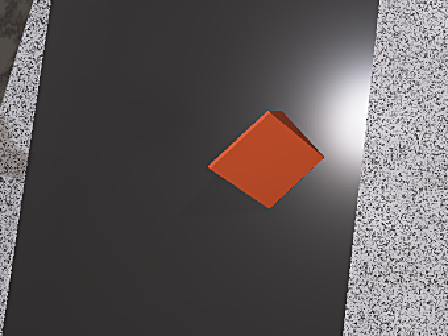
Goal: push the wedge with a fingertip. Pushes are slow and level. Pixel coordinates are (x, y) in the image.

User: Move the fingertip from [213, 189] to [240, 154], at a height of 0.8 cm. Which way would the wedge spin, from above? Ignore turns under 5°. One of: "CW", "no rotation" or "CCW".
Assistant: CW

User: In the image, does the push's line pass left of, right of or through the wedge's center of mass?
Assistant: Left of it
